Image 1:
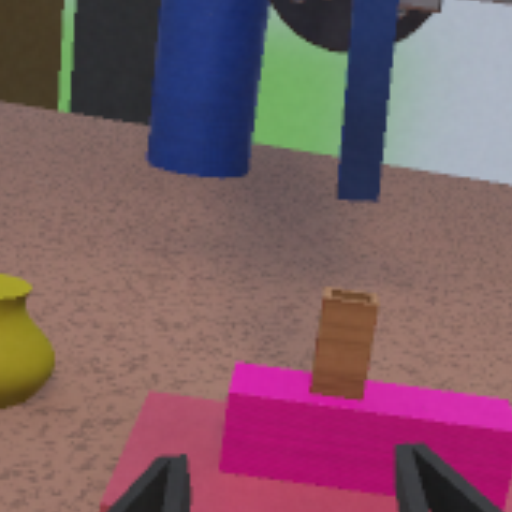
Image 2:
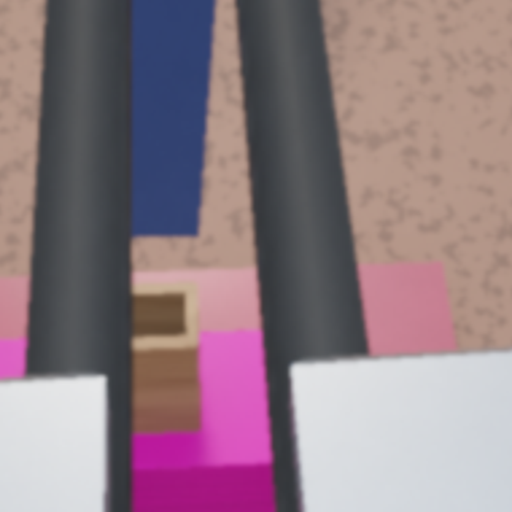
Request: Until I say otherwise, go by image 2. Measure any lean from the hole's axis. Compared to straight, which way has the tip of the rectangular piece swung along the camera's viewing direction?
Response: Toward the camera
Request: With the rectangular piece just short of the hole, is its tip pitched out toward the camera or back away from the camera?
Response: Out toward the camera
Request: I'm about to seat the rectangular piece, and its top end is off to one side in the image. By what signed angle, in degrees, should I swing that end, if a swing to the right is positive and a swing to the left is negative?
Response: -4°
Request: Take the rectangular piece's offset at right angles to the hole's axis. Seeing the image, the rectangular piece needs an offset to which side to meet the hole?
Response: The left
